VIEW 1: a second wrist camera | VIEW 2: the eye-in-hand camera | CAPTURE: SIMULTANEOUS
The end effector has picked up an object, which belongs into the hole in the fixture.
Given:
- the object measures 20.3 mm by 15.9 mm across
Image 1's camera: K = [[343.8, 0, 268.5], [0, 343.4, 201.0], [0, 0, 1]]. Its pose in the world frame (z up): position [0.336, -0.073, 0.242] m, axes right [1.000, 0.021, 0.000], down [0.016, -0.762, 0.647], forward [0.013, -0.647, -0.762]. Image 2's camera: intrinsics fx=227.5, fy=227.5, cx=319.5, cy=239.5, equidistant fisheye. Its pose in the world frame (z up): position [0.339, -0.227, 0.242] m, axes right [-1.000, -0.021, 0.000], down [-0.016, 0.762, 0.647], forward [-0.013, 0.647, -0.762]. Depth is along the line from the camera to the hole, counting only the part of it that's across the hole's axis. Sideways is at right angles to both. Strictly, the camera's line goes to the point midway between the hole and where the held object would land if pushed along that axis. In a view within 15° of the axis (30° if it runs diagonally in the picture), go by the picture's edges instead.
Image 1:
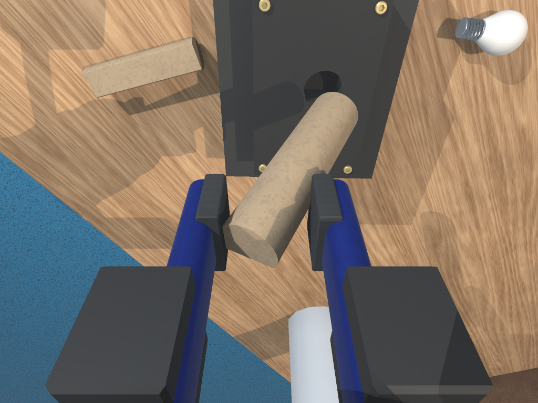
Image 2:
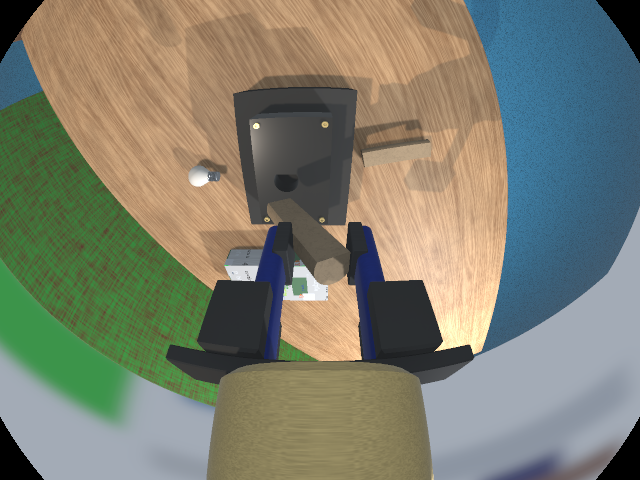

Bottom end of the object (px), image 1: (335, 113)
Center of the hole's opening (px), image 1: (323, 91)
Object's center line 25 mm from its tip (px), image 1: (313, 147)
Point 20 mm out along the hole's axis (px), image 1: (328, 108)
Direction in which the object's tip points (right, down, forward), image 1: [0.45, -0.68, 0.58]
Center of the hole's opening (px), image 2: (286, 181)
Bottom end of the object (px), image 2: (280, 207)
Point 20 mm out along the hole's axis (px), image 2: (282, 192)
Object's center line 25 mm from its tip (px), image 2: (292, 221)
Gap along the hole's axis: 35.0 mm
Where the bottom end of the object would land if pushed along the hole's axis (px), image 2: (286, 185)
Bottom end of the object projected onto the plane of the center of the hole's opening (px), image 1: (325, 82)

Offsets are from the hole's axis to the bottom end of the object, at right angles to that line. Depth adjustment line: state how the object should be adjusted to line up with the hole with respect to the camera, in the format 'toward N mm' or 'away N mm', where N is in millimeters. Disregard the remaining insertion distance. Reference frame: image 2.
toward 4.4 mm

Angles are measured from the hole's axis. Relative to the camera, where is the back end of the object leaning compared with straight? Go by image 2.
Toward the camera

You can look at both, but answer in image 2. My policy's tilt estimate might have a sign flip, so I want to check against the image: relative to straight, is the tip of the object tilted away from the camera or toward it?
The tip is tilted away from the camera.

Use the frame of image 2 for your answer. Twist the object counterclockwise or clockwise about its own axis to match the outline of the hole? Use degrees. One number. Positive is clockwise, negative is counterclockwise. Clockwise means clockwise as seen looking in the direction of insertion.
1

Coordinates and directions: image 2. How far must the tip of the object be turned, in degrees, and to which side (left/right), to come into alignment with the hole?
23 degrees, right

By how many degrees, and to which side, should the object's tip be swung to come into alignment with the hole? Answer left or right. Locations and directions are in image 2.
23 degrees, right

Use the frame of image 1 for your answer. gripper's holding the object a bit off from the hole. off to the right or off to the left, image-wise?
to the right
